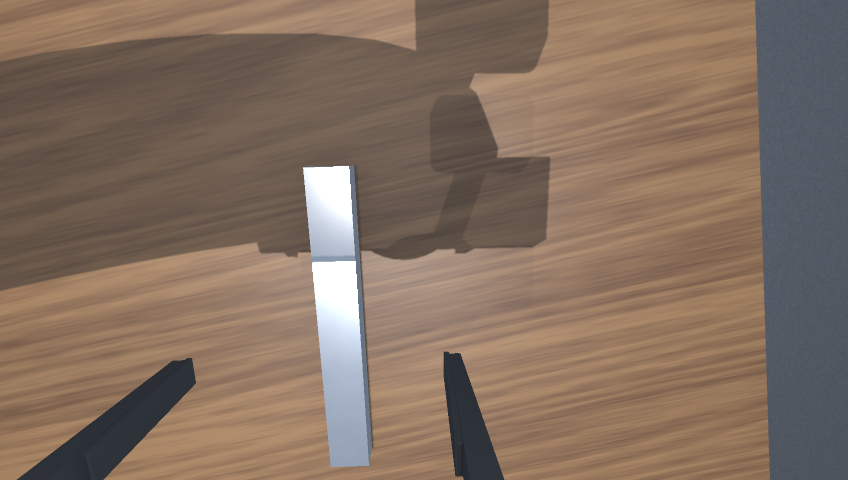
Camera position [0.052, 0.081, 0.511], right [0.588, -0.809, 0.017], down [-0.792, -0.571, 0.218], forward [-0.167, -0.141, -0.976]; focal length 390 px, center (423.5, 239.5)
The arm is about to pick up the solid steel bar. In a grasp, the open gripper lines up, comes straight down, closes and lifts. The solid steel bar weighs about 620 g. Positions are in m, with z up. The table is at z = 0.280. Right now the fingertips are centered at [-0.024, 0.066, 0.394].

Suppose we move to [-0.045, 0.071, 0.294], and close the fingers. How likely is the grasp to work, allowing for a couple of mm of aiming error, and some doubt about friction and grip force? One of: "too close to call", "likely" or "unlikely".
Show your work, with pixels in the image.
Open fingertips: [265, 300] and [405, 296]
Their height above the table: 0.014 m
Way in: clear.
The fingers overlap it by 0.003 m from their tips.
Width at the pads: 0.024 m
Once gripped, the pads press on it head-on.
Weight: about 620 g
Center of mass: [341, 324], 0.019 m horizontally from the middle of where it's gripped
The pads can hold that.
Answer: likely
